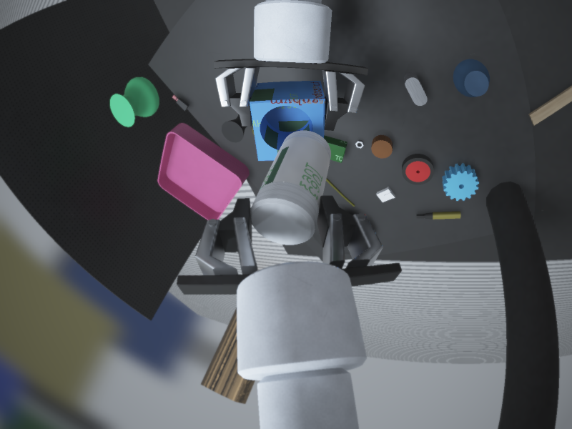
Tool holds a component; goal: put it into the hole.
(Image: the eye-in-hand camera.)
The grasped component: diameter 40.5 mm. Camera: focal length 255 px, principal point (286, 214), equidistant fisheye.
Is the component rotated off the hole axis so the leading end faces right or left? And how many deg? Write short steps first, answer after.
Leading end at (306, 151)
50 mm back along its center line: (292, 190)
If it were straight, that would be at (308, 193)
The difference has a component of 15.8 px left
At about 1.49 px/mm, that's 15.8 / 1.49 = 10.6 mm
Its tail end leans asin(10.6 / 50) = 12° that way, so its leading end points right
So: Right, 12 degrees
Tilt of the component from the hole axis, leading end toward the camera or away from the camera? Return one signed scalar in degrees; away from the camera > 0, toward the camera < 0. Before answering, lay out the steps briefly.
Leading end at (306, 151)
50 mm back along its center line: (292, 190)
If it were straight, that would be at (308, 193)
The difference has a component of 0.9 px toward the camera
At about 1.09 px/mm, that's 0.9 / 1.09 = 0.8 mm
Its tail end leans asin(0.8 / 50) = 1° that way, so its leading end points away from the camera
So: 1
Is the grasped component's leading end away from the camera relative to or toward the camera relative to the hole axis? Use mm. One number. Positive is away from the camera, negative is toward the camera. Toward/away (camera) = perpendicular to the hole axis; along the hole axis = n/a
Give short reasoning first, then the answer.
Leading end at (306, 151), hole at (286, 129)
Gap along the axis ≈ 7.3 mm
Pushed straight in, it lands at (306, 146)
Its miss has a component of 16.4 px away from the camera
Scale that way ≈ 1.03 px/mm
Offset = 16.4 / 1.03 = 15.9 mm
So: 15.9
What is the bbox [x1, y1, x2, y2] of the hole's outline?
[259, 105, 312, 151]
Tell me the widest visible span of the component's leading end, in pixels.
44 px
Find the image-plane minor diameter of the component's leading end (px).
36 px
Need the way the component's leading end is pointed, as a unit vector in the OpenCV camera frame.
[0.25, -0.72, 0.65]
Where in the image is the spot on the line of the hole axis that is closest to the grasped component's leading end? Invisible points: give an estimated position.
(286, 134)
